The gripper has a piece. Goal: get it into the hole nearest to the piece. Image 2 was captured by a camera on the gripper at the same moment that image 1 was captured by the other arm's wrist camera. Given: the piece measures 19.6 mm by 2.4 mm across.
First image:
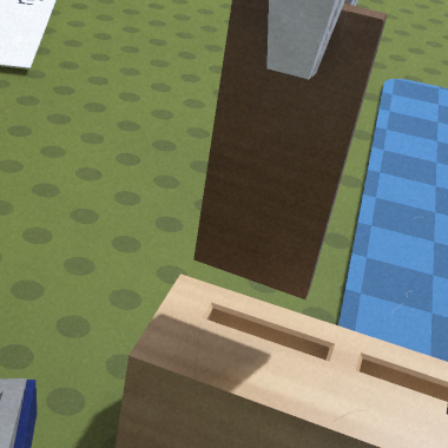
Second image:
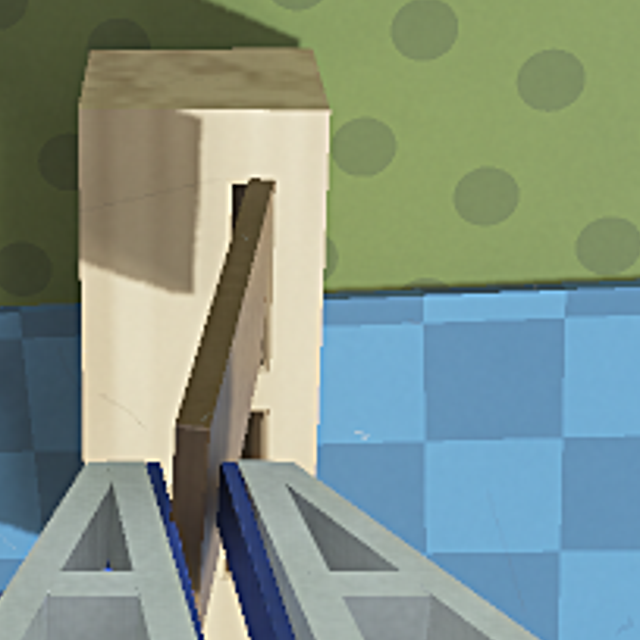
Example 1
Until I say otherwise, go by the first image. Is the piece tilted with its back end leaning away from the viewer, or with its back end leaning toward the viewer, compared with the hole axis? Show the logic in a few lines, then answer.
Tip at (250, 275)
30 mm back along its center line: (282, 125)
If it were straight, that would be at (289, 113)
The difference has a component of 11.7 px toward the viewer
At about 2.82 px/mm, that's 11.7 / 2.82 = 4.1 mm
Its back end leans asin(4.1 / 30) = 8° that way, so its tip points away from the viewer
=> Toward
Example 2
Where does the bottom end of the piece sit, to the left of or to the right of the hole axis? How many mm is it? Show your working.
Tip at (250, 275), hole at (268, 330)
Gap along the axis ≈ 9.7 mm
Pushed straight in, it lands at (240, 320)
Its miss has a component of 29.9 px to the left
Scale that way ≈ 5.9 px/mm
Offset = 29.9 / 5.9 = 5.1 mm
=> 5.1 mm left
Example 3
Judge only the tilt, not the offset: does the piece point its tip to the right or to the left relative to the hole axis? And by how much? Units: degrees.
1° right
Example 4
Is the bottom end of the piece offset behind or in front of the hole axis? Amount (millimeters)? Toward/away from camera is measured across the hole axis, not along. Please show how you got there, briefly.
The first image: tip at (250, 275), hole at (268, 330)
The second image: tip at (255, 270), hole at (248, 278)
Let g be the gap along the axis, d the offset away from the first image's camera, and s the offset to the right in the first image
s ≈ -5.1 mm
In the first image it looks 8.0 mm out along the axis: 0.79 g + 0.62 d + 0.01 s = 8.0
In the second image it looks 0.7 mm across the axis (right is positive): 1.0 d + 0.01 s = 0.7
Solving: g = 9.6 mm, d = 0.8 mm
=> 0.8 mm behind
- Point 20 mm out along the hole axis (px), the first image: (293, 234)
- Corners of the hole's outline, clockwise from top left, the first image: (213, 305), (330, 344), (326, 358), (206, 317)
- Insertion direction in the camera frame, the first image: [-0.10, 0.83, 0.54]
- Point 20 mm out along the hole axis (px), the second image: (256, 364)
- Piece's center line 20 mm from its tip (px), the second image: (232, 361)
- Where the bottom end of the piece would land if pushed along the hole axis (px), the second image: (251, 234)
